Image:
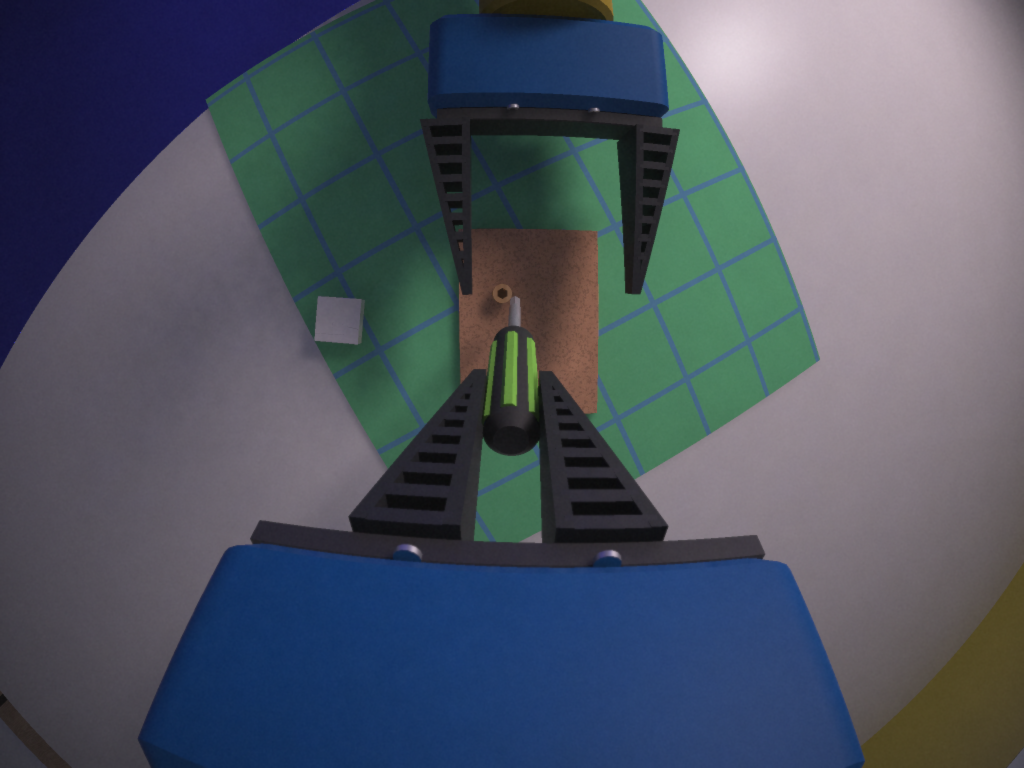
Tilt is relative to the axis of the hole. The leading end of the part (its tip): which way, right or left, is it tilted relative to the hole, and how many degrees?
Right, 6°
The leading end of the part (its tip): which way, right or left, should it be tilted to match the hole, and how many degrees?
Left, 6°
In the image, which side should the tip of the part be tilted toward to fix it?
Left
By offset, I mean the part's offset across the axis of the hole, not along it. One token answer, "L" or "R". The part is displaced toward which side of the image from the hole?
R
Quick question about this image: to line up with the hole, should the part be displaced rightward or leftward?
It should be displaced leftward.
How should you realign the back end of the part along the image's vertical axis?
Tilt it up
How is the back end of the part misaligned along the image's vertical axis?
Tilted down
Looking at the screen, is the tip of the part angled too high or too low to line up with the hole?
Too high
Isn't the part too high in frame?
No
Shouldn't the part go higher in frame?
Yes
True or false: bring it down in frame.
False
